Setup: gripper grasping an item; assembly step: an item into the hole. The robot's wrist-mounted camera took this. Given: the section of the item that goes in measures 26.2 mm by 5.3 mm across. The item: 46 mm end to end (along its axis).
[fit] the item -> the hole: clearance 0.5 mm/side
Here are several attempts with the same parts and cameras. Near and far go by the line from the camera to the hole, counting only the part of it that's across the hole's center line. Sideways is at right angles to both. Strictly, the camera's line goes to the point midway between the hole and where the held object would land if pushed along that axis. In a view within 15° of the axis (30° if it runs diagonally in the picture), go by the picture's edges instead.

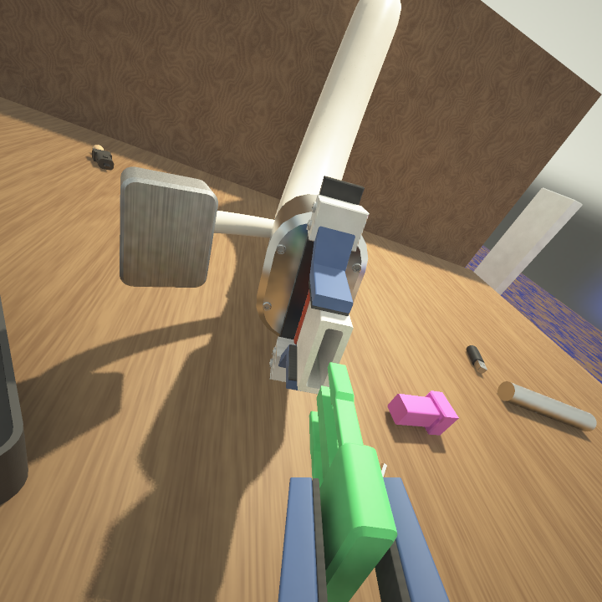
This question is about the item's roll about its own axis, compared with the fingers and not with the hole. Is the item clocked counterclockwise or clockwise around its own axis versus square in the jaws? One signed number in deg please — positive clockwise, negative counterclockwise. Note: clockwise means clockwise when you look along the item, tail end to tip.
13
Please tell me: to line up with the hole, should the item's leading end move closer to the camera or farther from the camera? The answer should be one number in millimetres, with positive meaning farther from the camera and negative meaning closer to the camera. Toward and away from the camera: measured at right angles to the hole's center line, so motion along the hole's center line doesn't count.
-0.1
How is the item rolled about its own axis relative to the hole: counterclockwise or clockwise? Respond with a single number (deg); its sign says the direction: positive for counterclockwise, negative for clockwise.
0
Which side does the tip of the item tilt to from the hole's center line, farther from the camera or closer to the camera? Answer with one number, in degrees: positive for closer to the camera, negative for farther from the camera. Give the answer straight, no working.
0
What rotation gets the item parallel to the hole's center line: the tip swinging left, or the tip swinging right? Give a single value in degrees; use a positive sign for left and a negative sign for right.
0
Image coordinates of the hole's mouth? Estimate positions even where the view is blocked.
(323, 360)
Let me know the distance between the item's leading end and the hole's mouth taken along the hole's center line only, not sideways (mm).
15.4 mm

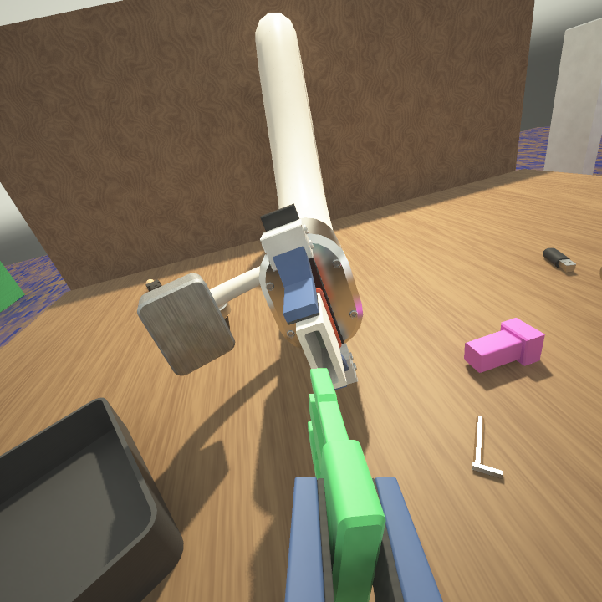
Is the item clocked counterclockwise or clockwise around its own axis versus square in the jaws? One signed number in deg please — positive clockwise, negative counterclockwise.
0
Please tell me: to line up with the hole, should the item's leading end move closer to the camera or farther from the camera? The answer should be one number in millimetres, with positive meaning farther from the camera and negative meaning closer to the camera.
4.8
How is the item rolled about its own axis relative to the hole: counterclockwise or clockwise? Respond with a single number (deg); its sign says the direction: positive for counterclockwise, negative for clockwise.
-22
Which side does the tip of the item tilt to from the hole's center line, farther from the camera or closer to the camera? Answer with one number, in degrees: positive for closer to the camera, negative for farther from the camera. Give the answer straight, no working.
0
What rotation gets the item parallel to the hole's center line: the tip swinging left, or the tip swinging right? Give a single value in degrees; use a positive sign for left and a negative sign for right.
-6
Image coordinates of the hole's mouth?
(322, 359)
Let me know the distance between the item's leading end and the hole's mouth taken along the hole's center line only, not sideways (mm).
28.2 mm

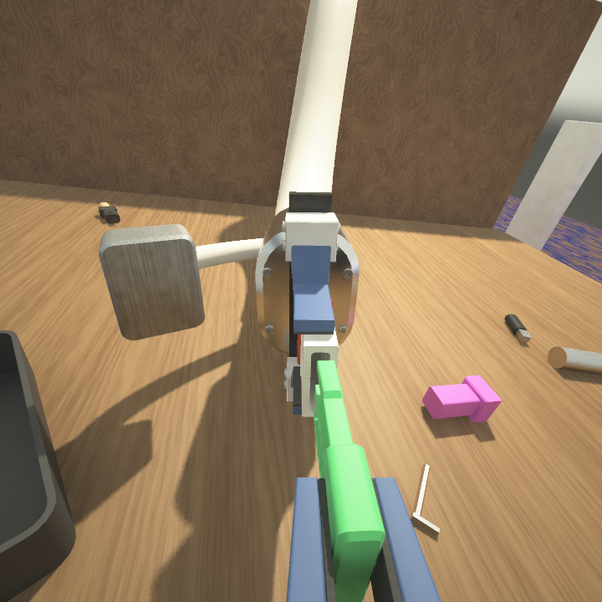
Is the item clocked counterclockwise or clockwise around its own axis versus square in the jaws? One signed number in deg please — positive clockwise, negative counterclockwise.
0
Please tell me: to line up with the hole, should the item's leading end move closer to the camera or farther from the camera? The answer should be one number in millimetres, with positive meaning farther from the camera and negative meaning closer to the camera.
6.1
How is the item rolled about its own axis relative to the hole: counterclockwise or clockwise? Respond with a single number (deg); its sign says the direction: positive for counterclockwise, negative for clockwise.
-1
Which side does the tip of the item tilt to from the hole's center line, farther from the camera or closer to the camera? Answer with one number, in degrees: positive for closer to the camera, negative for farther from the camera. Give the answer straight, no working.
2
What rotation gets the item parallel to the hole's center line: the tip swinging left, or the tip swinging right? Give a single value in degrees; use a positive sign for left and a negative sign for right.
-2
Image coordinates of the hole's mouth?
(319, 383)
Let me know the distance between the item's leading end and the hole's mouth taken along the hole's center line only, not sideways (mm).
9.0 mm

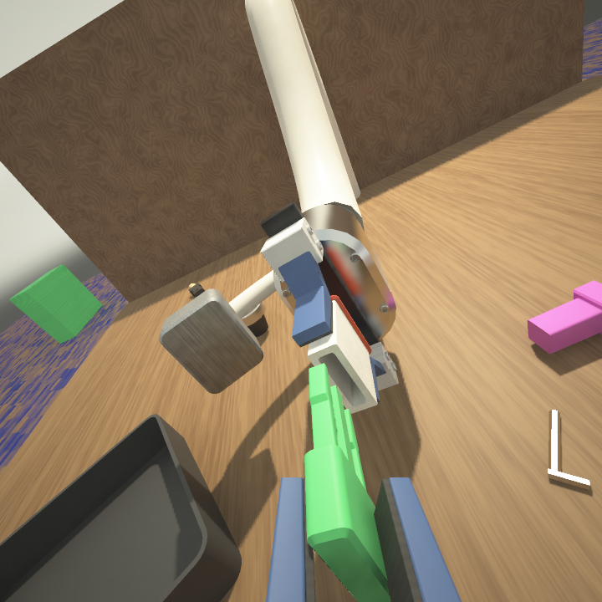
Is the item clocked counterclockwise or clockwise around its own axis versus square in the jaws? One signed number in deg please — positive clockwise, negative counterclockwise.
-26
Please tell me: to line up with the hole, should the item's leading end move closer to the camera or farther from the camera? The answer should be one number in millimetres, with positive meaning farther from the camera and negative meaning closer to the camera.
7.1
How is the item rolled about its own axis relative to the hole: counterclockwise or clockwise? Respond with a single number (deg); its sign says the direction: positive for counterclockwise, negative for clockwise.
-8
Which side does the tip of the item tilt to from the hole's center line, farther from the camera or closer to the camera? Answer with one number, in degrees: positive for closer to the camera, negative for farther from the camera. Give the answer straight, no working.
-1
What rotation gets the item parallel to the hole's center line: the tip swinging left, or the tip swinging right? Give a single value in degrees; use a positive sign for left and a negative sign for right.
-6
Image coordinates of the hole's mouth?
(343, 381)
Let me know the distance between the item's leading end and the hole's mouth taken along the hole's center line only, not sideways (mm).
12.2 mm

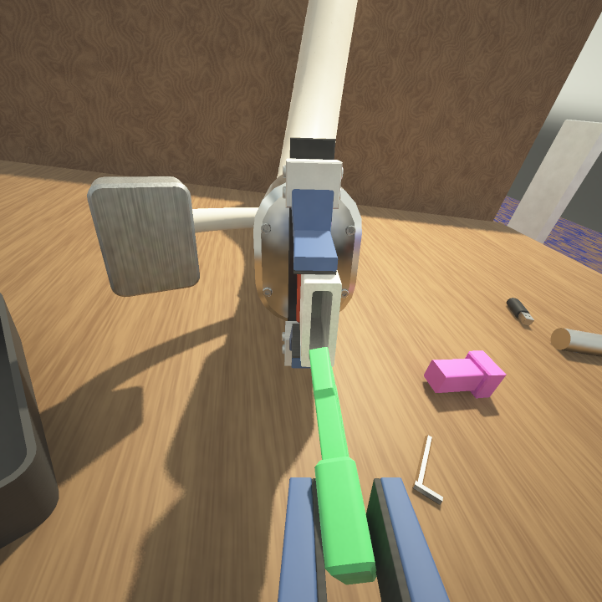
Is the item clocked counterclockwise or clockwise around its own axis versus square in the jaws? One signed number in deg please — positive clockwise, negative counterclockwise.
-13
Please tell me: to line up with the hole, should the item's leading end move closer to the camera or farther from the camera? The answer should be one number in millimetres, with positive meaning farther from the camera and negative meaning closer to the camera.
-6.9
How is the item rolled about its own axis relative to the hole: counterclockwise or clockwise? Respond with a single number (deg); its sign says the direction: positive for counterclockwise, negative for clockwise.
14
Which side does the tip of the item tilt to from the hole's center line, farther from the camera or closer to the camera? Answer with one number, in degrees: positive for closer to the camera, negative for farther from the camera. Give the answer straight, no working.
17
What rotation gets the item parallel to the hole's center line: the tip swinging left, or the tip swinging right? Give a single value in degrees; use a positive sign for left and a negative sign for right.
-1
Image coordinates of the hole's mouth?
(320, 328)
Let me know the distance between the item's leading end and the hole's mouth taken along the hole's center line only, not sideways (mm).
13.0 mm

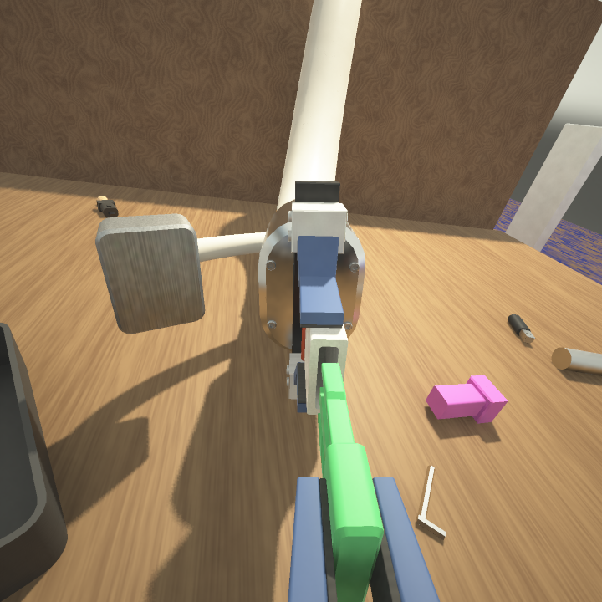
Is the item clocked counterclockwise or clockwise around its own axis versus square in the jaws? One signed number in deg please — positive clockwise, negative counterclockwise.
0
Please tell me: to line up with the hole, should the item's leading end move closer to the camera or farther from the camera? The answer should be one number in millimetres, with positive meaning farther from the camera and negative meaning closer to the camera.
0.0
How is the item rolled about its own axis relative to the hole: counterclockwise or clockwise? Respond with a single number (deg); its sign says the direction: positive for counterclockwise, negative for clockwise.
0
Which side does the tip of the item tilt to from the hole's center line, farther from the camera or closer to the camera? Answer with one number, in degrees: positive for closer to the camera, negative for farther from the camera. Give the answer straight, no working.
0
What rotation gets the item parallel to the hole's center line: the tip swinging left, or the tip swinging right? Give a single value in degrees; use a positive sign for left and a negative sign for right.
0
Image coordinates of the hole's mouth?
(326, 379)
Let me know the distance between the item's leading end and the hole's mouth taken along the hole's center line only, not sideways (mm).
5.6 mm

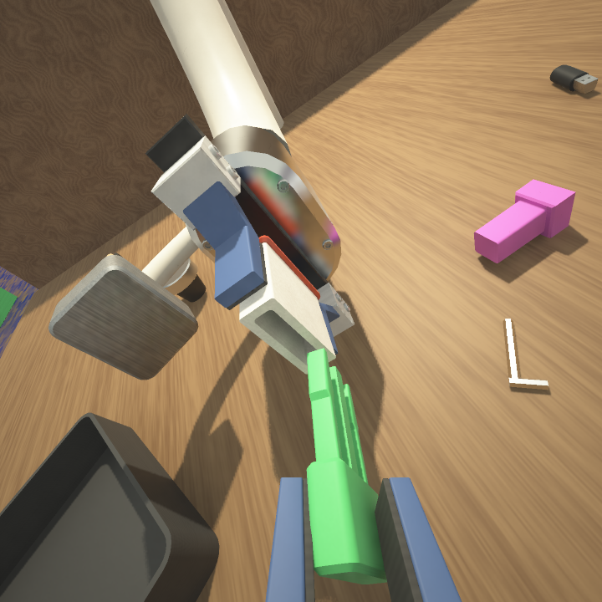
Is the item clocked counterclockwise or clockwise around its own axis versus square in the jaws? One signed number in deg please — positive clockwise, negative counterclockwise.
-26
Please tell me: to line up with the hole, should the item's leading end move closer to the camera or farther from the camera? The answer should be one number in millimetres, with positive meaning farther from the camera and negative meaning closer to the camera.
-12.1
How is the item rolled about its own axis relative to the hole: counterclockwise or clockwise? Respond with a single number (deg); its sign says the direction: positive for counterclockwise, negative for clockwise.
-10
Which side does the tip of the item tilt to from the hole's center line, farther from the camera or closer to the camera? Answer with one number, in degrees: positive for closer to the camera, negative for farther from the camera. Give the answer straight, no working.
4
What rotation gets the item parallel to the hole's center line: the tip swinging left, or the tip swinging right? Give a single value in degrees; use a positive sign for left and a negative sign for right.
6
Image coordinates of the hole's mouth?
(291, 340)
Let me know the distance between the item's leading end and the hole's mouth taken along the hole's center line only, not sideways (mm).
4.7 mm

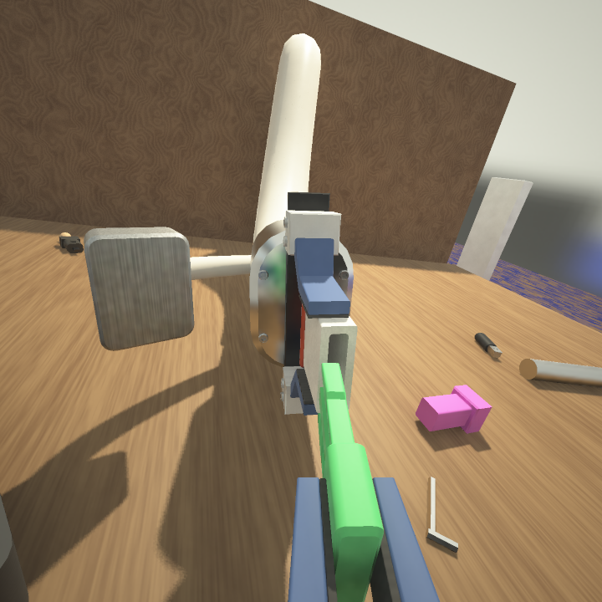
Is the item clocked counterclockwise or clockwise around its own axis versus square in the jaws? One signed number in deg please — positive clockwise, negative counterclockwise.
0
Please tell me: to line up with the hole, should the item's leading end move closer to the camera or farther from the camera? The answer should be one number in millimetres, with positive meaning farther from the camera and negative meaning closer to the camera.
-2.6
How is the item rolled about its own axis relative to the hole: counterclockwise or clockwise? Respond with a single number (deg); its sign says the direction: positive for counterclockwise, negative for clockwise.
1
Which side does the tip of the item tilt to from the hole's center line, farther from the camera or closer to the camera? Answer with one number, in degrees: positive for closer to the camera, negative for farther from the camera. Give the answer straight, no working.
5
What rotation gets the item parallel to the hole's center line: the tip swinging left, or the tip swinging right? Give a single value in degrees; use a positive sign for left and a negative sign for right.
9
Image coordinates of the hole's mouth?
(336, 371)
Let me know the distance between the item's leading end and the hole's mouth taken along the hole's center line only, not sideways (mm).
5.0 mm
